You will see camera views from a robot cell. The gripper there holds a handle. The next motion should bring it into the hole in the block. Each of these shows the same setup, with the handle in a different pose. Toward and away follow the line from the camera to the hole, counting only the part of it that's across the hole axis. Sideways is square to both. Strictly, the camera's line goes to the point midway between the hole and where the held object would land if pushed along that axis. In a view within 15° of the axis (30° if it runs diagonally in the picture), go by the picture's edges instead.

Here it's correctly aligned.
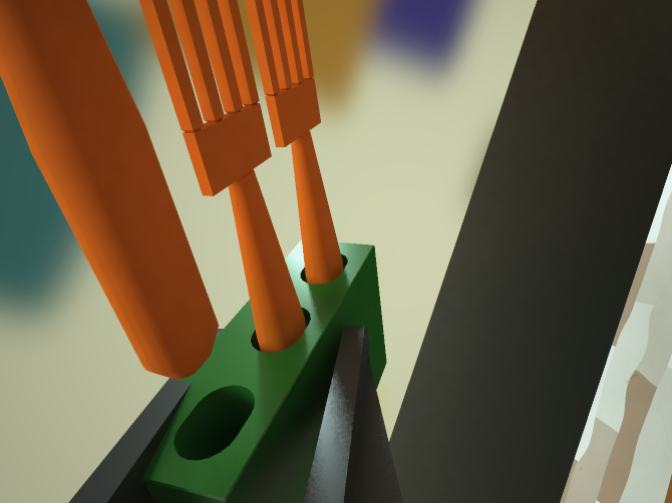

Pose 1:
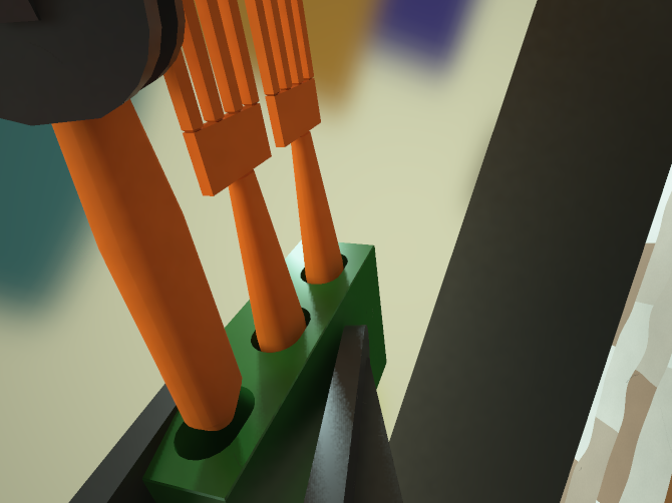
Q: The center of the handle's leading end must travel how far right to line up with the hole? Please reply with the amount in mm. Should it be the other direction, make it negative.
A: -1.1

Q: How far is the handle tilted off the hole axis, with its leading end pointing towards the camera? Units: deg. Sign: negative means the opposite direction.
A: 0

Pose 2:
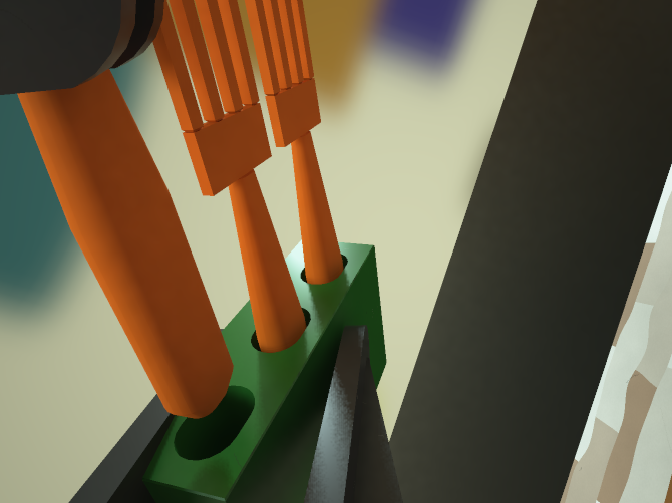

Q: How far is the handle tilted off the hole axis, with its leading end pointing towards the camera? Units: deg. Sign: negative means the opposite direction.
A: 0
